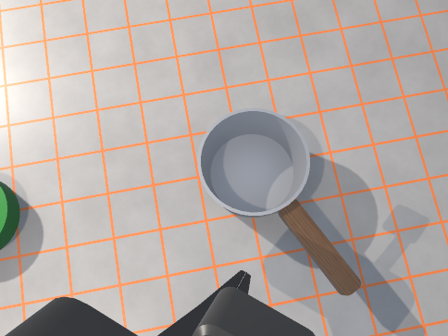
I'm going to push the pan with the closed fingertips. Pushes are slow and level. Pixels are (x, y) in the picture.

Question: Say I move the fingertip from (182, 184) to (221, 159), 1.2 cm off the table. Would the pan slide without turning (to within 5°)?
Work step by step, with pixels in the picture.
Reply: In the picture, it goes mostly right.
The center of mass is at (257, 175).
The push's line passes above the center of mass.
Pushing right, above the center of mass, turns it clockwise.
Answer: No
